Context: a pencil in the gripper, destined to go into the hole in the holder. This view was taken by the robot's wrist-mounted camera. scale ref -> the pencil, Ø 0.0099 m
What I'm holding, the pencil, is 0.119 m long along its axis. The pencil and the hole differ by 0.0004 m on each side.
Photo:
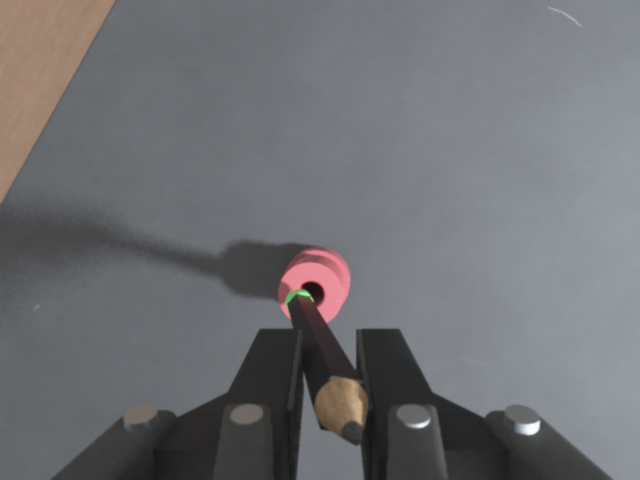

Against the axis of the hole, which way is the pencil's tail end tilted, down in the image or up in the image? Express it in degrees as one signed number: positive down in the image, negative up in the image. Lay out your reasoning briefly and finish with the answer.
Leading end at [298, 301]
50 mm back along its center line: [310, 329]
If it were straight, that would be at [275, 342]
The difference has a component of 13.2 px up in the image
At about 3.55 px/mm, that's 13.2 / 3.55 = 3.7 mm
Its tail end leans asin(3.7 / 50) = 4° that way, so its leading end points down in the image
Answer: -4

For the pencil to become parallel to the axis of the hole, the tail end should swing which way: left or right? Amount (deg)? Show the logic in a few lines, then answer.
Leading end at [298, 301]
50 mm back along its center line: [310, 329]
If it were straight, that would be at [275, 342]
The difference has a component of 34.4 px right
At about 3.62 px/mm, that's 34.4 / 3.62 = 9.5 mm
Its tail end leans asin(9.5 / 50) = 11° that way, so its leading end points left
Answer: 11° left

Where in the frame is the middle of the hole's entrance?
[310, 294]

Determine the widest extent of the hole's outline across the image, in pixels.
27

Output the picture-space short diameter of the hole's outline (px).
26

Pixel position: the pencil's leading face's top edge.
[298, 291]

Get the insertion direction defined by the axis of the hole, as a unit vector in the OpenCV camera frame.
[0.08, -0.10, 0.99]

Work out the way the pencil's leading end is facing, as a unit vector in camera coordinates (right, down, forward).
[-0.11, -0.02, 0.99]

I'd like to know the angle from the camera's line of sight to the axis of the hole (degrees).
14

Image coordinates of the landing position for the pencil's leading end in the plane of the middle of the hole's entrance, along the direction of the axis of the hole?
[301, 296]
